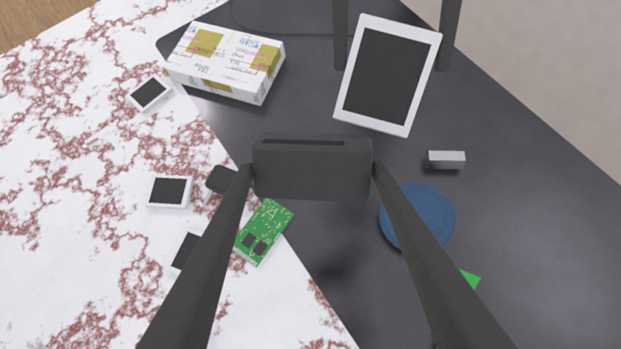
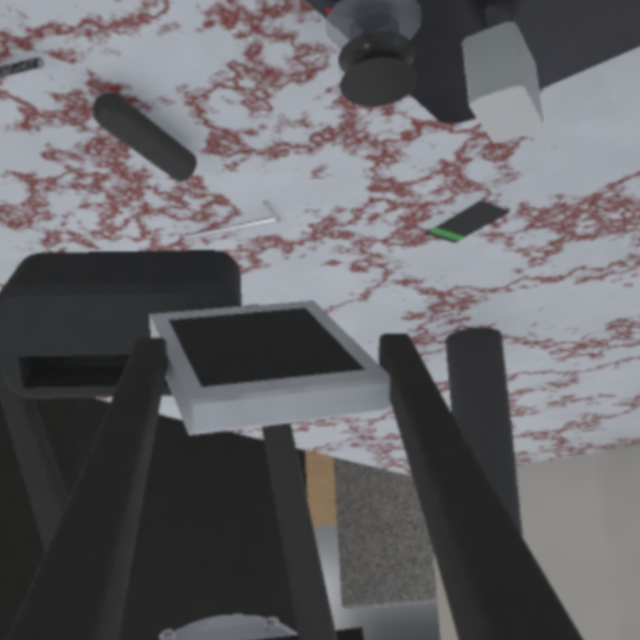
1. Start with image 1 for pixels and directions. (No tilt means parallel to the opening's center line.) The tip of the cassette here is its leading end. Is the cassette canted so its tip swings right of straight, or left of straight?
Left
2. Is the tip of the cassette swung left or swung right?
It's swung left.
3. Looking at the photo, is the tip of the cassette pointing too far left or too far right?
It's pointing too far left.
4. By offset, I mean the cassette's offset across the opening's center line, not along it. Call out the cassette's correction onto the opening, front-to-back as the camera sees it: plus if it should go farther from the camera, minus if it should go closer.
-12.0 mm
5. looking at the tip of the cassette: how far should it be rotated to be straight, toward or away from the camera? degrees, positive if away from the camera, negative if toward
+2°
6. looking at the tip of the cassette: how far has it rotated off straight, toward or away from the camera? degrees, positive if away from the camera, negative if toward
-2°
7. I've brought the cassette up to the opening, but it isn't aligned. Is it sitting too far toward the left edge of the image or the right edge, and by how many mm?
The right edge, 29.8 mm
